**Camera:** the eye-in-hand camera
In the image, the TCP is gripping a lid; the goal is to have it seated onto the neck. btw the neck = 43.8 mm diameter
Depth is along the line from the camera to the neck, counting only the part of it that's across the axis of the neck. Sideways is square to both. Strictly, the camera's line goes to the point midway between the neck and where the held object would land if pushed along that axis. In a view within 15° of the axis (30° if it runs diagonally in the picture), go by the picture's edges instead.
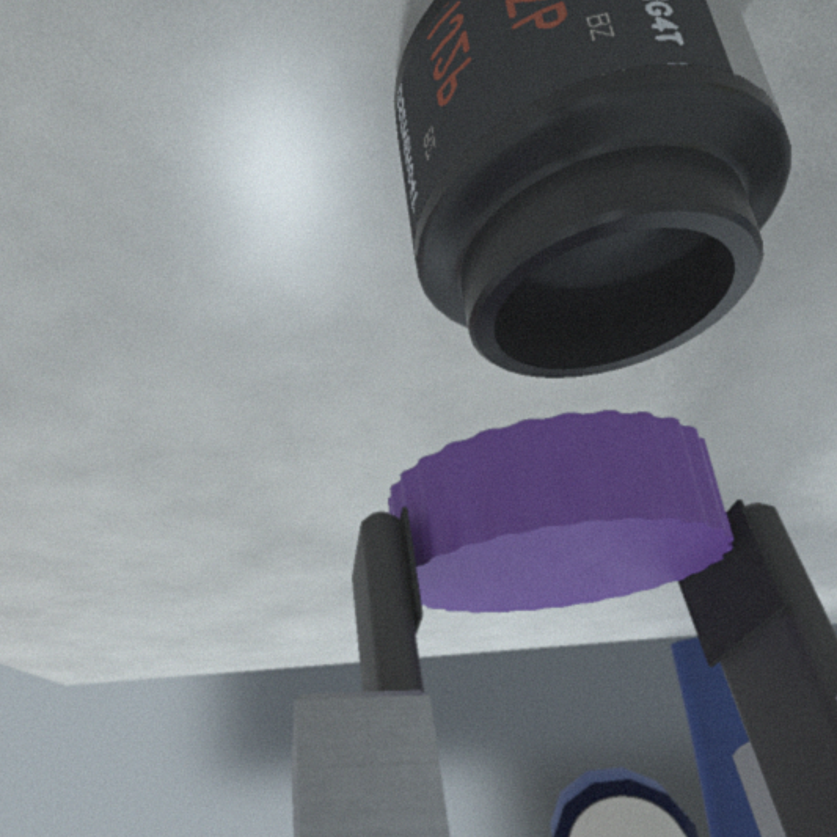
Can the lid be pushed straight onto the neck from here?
No. Move the lid 16 mm to the right and 9 mm nearer to the camera. Then push it straight on.
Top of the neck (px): (608, 308)
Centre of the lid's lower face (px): (538, 484)
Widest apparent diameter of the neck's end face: 295 px
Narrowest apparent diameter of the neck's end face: 143 px
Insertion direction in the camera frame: [-0.06, -0.93, 0.36]
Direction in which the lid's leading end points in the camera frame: [-0.06, -0.93, 0.36]
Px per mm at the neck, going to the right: 6.9
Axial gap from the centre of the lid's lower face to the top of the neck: 24 mm
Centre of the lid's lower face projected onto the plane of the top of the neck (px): (515, 362)
